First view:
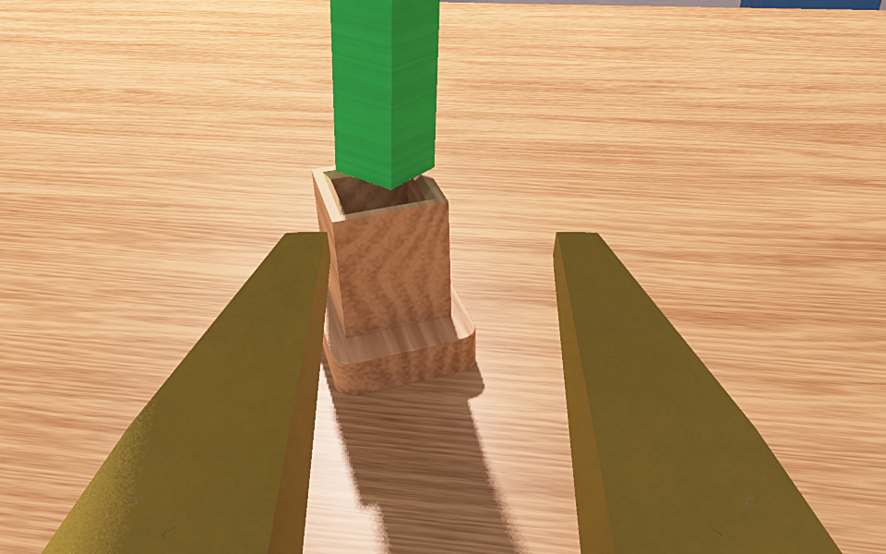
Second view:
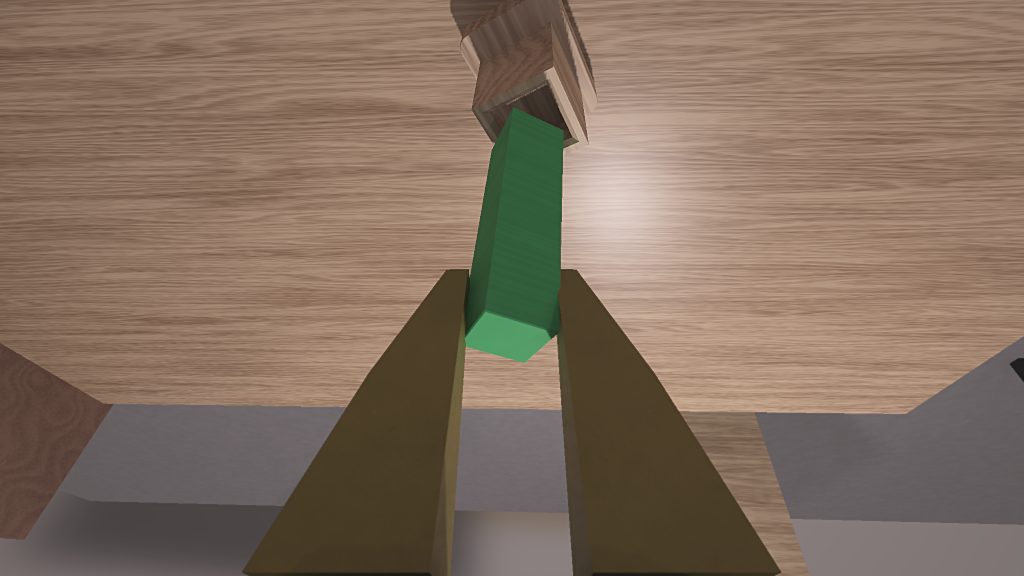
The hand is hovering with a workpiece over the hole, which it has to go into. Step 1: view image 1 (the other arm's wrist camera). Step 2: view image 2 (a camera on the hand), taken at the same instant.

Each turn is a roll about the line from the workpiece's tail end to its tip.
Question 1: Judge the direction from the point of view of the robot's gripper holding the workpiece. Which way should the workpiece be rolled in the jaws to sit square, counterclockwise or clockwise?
counterclockwise
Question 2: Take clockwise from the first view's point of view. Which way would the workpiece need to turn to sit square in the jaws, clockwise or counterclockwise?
counterclockwise
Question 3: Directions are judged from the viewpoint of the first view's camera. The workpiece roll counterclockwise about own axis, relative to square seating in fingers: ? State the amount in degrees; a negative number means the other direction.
-24
